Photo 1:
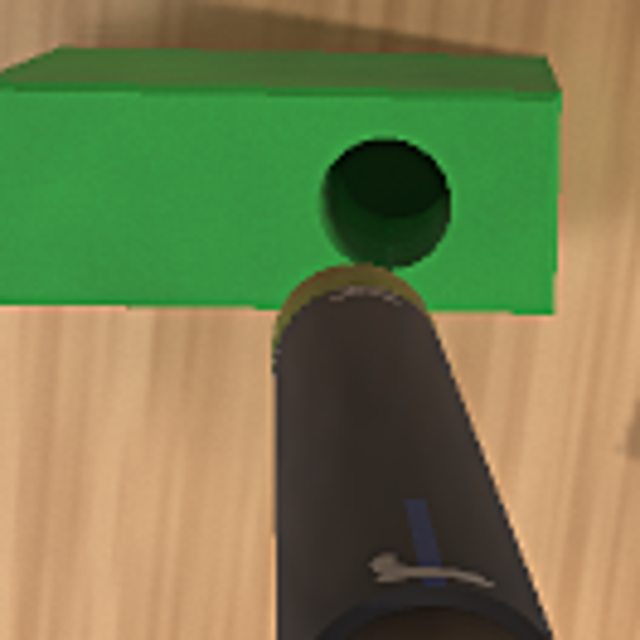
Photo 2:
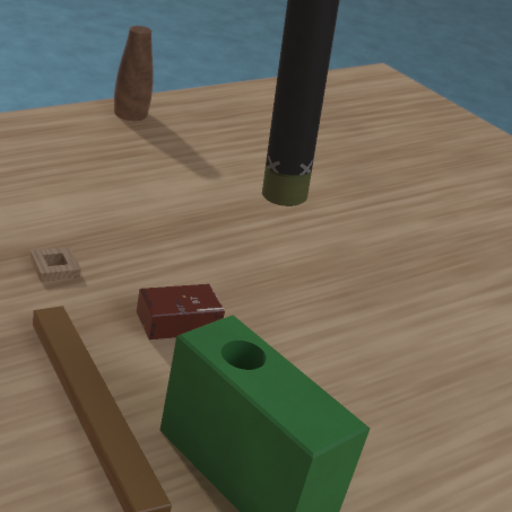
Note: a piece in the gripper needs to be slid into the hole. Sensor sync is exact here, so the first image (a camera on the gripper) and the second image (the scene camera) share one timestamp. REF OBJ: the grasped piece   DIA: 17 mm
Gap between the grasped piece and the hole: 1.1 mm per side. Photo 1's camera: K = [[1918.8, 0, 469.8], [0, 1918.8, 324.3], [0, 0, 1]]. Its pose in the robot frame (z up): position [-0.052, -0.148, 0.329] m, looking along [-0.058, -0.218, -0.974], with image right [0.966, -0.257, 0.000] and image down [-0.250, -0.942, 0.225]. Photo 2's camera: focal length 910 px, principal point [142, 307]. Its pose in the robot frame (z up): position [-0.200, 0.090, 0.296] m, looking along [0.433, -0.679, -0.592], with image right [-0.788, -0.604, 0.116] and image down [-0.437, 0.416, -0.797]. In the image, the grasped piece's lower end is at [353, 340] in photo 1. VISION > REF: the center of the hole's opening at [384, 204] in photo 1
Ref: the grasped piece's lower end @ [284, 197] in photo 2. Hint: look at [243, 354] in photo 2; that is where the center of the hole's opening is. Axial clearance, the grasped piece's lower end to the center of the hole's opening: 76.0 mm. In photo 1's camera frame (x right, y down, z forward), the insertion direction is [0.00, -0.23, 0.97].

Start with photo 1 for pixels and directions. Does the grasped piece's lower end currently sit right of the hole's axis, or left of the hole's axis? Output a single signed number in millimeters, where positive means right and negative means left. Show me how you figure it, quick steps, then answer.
Leading end at [353, 340], hole at [384, 204]
Gap along the axis ≈ 76.0 mm
Pushed straight in, it lands at [385, 217]
Its miss has a component of 0.1 px right
Scale that way ≈ 6.99 px/mm
Offset = 0.1 / 6.99 = 0.0 mm
So: 0.0

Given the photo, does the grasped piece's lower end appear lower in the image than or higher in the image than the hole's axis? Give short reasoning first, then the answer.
Leading end at [353, 340], hole at [384, 204]
Gap along the axis ≈ 76.0 mm
Pushed straight in, it lands at [385, 217]
Its miss has a component of 12.2 px down in the image
Scale that way ≈ 6.9 px/mm
Offset = 12.2 / 6.9 = 1.8 mm
So: Lower

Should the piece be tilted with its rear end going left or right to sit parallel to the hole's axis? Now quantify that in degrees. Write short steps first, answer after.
Leading end at [353, 340]
50 mm back along its center line: [381, 486]
If it were straight, that would be at [316, 487]
The difference has a component of 65.3 px right
At about 12.6 px/mm, that's 65.3 / 12.6 = 5.2 mm
Its rear end leans asin(5.2 / 50) = 6° that way, so its leading end points left
So: 6° left

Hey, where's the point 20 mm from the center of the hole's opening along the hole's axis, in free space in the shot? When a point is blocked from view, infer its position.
[378, 229]

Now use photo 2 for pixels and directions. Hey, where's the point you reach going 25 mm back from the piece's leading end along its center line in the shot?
[293, 134]

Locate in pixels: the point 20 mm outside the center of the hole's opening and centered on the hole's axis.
[252, 317]

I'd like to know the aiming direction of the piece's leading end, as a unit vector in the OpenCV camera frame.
[-0.05, 0.85, 0.53]

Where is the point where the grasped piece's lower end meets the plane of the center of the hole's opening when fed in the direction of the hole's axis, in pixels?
[246, 353]

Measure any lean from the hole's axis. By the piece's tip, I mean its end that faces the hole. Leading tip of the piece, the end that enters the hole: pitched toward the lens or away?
Toward the lens

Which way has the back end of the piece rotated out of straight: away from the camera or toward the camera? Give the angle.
Away from the camera, 4°
